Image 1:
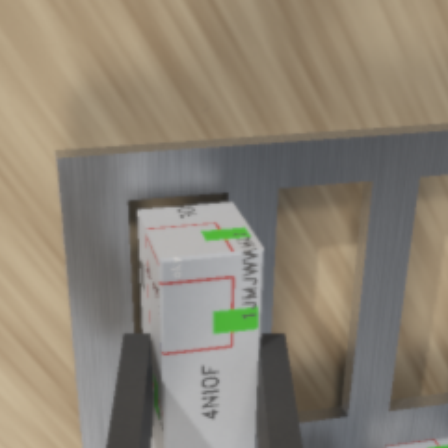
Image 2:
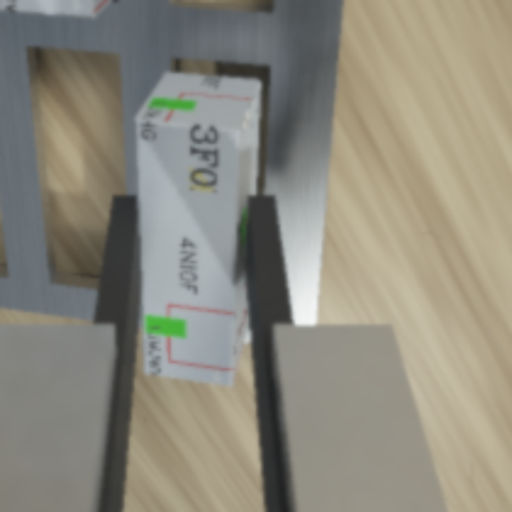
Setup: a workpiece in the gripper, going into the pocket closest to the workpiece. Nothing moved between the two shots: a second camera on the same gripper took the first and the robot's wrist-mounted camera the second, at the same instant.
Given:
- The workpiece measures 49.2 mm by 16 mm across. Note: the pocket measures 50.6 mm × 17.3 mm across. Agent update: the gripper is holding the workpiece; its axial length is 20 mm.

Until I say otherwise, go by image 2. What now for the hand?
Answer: Shift the workpiece 0.6 mm toward the viewer. Then slide it straight in.
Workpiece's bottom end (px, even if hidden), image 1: [186, 334]
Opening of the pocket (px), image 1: [180, 327]
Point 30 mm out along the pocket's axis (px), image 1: [218, 418]
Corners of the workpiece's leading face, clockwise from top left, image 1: [140, 211], [229, 203], [225, 437], [149, 447]
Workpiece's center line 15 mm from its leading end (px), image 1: [204, 377]
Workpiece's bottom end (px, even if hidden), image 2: [211, 204]
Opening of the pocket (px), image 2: [217, 193]
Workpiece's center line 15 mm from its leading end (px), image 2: [193, 247]
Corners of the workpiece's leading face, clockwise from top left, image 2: [169, 73], [258, 81], [248, 318], [172, 308]
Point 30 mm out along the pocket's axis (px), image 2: [180, 283]
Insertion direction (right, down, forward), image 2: [0.22, -0.52, 0.83]
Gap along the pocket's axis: 3.6 mm
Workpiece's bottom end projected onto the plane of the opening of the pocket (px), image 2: [215, 195]
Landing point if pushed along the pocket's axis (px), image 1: [182, 324]
